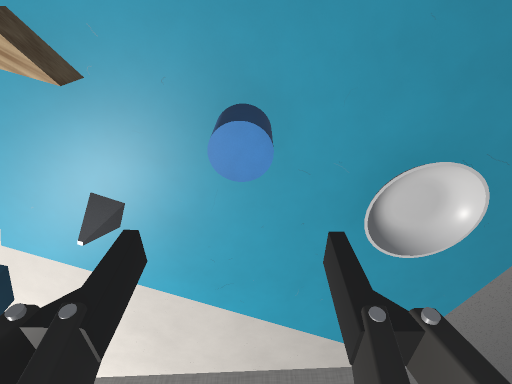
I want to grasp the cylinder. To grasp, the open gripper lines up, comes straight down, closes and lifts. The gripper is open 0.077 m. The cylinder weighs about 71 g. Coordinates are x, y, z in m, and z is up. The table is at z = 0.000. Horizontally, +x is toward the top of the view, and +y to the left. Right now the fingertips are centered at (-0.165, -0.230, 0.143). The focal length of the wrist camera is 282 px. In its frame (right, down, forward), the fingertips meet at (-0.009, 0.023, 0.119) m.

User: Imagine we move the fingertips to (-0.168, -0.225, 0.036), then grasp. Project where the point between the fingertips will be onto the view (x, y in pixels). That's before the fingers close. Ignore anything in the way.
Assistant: (238, 150)

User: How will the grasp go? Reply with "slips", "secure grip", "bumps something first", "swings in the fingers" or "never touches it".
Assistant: secure grip
